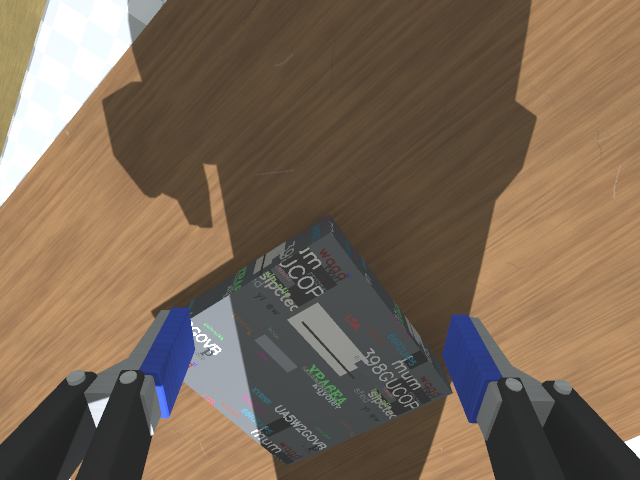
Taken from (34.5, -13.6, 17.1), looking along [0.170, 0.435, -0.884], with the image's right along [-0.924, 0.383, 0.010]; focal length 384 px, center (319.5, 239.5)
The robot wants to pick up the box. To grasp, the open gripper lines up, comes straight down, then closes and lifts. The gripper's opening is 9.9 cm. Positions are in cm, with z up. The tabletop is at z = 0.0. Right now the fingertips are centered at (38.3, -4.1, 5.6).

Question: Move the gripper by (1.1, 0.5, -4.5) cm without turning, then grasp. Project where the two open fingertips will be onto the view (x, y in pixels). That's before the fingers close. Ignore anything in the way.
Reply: (203, 283) and (399, 288)

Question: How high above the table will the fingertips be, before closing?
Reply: 1.1 cm

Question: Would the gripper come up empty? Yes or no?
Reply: Yes
